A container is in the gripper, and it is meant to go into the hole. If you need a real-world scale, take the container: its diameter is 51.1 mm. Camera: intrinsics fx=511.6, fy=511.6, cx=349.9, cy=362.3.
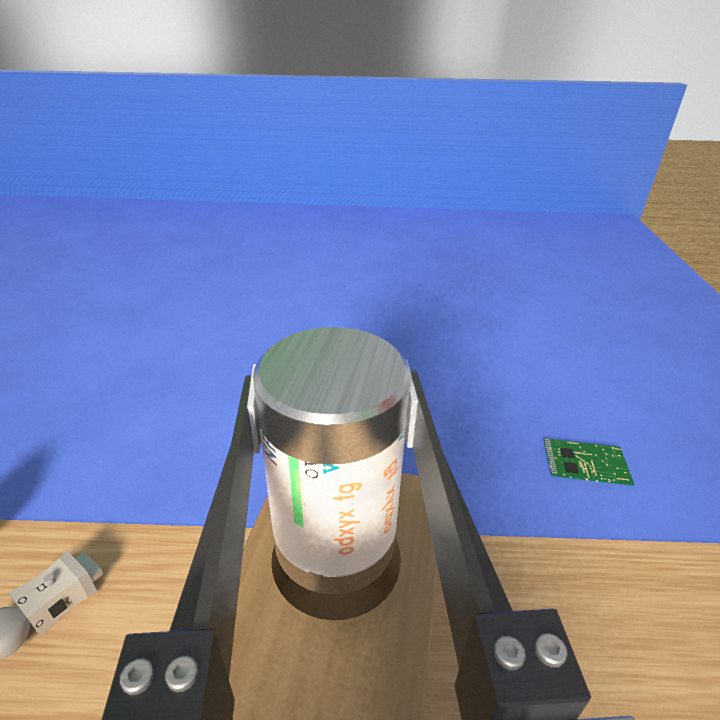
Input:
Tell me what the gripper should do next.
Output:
It's lined up and straight, so guide it straight in.
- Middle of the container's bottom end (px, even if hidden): x=335, y=540
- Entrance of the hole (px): x=336, y=556
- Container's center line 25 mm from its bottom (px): x=334, y=502
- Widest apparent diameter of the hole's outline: 129 px
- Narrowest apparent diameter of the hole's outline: 115 px
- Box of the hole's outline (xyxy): [271, 504, 400, 619]
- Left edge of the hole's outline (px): x=271, y=557
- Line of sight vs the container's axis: 35°
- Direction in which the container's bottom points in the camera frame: [-0.01, 0.81, 0.59]

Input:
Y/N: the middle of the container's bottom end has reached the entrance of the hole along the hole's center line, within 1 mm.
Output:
No
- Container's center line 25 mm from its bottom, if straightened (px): x=334, y=502
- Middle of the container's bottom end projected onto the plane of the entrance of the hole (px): x=335, y=557
